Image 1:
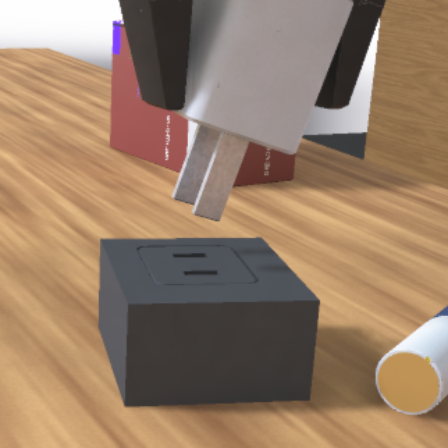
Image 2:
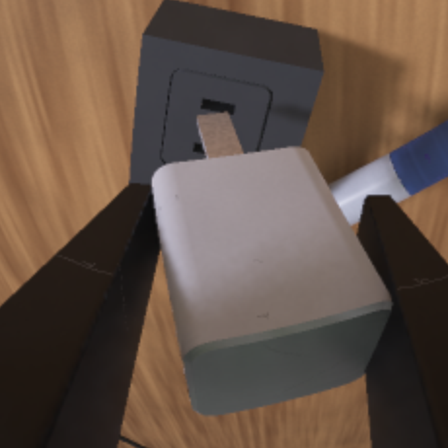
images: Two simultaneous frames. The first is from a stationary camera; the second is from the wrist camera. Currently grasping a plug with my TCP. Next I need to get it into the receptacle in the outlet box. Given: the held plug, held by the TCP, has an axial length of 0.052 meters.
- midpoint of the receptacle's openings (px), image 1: (195, 263)
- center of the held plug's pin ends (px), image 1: (194, 209)
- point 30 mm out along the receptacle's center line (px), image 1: (203, 127)
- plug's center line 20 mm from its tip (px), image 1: (226, 123)
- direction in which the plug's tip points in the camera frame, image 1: [-0.33, 0.90, 0.27]
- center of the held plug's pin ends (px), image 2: (212, 141)
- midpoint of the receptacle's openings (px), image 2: (213, 129)
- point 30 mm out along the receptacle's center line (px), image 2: (193, 224)
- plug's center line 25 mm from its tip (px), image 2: (241, 230)
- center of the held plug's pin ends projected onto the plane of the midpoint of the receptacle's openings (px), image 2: (218, 111)
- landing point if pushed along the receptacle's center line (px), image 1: (192, 257)
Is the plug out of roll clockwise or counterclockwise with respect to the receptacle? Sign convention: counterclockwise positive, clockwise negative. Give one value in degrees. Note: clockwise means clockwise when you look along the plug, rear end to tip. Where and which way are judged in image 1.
10
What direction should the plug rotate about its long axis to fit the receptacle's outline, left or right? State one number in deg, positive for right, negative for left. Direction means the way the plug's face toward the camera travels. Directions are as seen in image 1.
-10
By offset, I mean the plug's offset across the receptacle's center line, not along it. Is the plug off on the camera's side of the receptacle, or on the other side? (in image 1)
the other side
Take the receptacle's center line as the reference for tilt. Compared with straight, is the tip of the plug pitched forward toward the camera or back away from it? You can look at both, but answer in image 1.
The tip is pitched forward toward the camera.
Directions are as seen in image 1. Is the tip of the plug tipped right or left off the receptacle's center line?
left
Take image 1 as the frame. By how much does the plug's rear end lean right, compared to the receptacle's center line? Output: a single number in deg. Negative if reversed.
17
